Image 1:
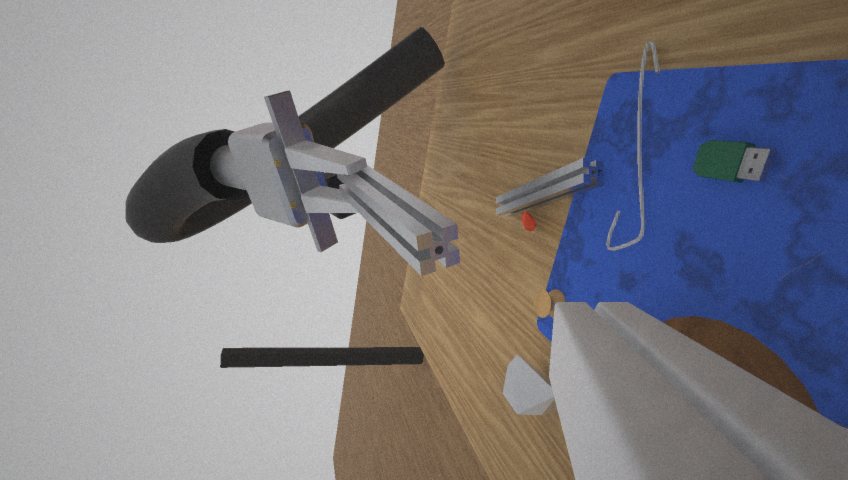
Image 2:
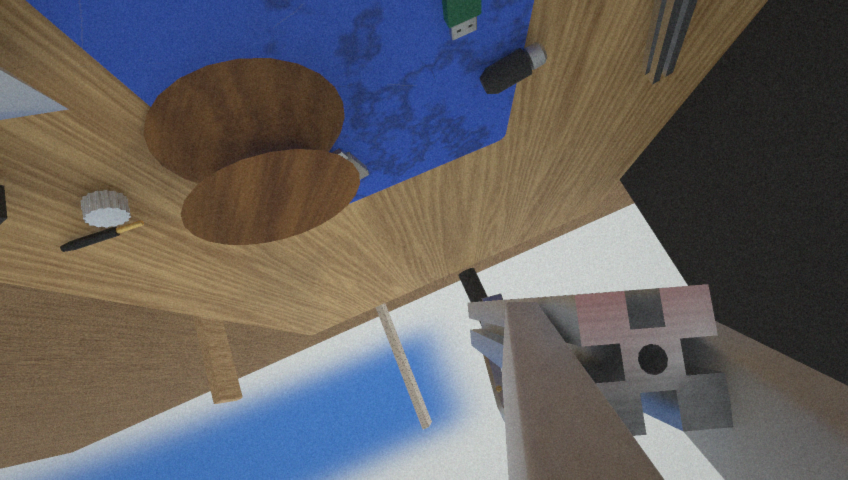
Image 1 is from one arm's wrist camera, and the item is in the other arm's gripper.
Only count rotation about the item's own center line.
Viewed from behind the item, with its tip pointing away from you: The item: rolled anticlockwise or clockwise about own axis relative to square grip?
Anticlockwise

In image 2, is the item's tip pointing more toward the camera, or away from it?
Away
